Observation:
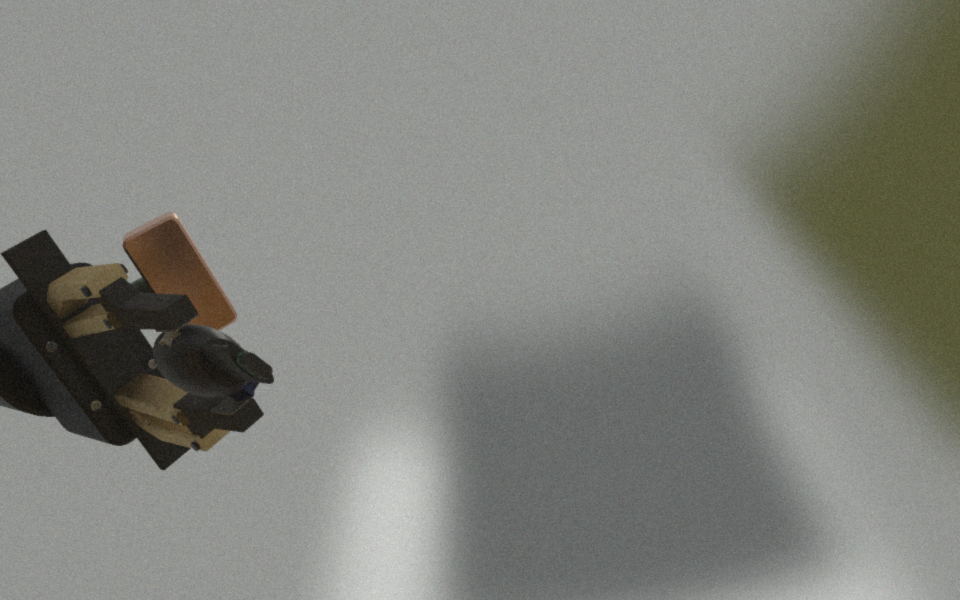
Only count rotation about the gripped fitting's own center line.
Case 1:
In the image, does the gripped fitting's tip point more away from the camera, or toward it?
toward

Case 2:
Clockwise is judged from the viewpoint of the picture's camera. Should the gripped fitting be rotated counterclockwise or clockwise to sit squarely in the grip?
clockwise
